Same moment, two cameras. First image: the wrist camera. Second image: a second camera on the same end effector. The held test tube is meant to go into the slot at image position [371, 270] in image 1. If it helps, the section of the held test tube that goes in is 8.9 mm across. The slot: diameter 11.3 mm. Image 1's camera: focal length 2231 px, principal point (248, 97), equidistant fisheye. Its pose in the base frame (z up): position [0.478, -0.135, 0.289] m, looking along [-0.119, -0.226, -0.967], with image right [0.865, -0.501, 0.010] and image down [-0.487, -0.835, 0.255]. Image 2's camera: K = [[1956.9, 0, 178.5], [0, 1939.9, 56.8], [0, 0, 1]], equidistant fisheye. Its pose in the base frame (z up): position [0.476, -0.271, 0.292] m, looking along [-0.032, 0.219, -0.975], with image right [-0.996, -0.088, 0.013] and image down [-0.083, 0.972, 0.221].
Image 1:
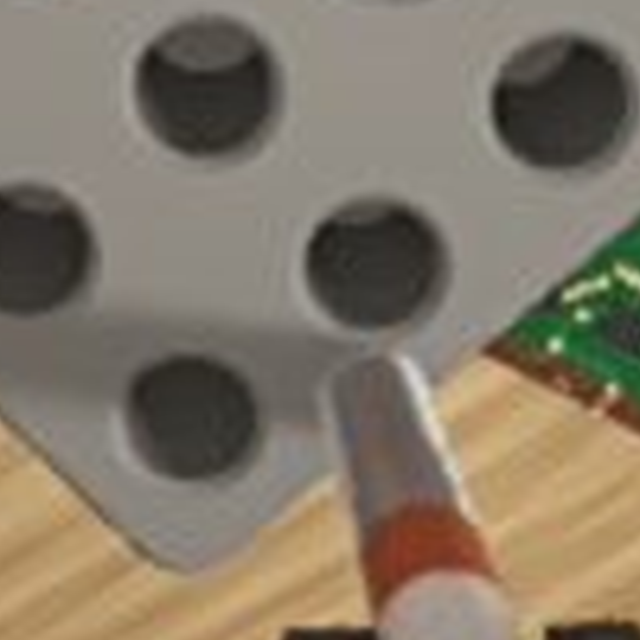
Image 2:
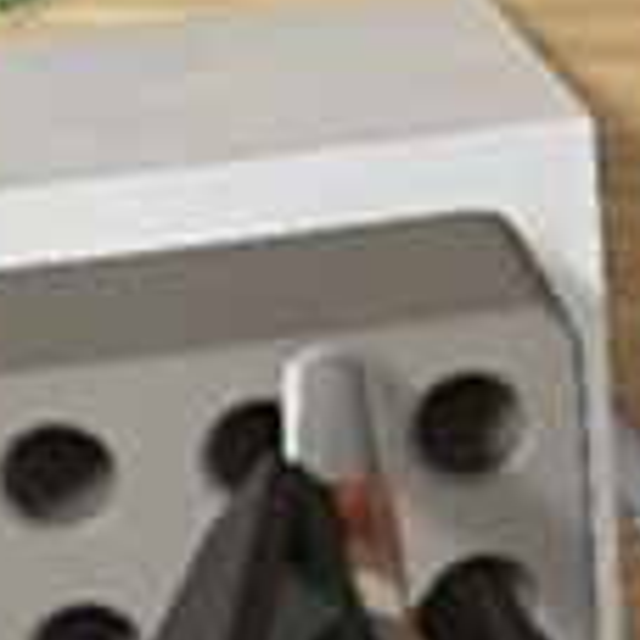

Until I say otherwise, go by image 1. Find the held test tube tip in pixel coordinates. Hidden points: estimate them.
(369, 392)
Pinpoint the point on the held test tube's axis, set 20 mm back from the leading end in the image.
(399, 488)
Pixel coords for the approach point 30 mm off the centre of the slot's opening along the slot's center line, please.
(398, 412)
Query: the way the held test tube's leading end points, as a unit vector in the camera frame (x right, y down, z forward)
[-0.06, -0.23, 0.97]
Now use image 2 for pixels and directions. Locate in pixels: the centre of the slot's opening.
(265, 456)
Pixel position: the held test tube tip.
(330, 382)
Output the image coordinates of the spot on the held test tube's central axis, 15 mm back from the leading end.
(335, 444)
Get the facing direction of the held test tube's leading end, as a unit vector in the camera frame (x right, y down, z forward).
[0.04, -0.21, 0.98]
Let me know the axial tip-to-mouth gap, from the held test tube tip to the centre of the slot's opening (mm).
1.2
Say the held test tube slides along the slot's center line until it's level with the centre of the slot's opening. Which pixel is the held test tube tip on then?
(329, 377)
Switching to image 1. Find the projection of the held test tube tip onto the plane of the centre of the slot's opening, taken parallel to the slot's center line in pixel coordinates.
(368, 386)
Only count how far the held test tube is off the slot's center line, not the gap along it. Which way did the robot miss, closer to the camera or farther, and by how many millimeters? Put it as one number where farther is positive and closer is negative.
+10.1 mm
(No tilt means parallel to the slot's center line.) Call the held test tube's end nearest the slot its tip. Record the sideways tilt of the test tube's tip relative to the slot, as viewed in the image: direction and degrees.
Left, 3°
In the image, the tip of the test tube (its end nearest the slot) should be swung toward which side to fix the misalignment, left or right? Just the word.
right
